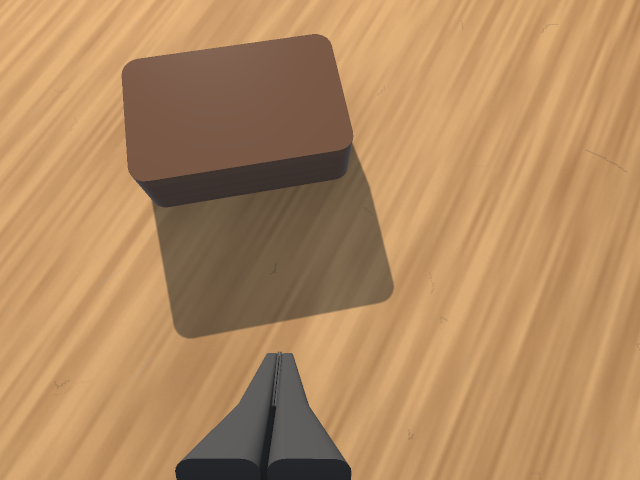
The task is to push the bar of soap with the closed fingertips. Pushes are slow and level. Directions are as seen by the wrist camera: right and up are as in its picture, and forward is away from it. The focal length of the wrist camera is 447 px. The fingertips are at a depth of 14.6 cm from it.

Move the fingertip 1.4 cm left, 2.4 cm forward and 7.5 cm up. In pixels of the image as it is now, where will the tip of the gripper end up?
(250, 152)

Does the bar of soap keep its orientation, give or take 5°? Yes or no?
Yes
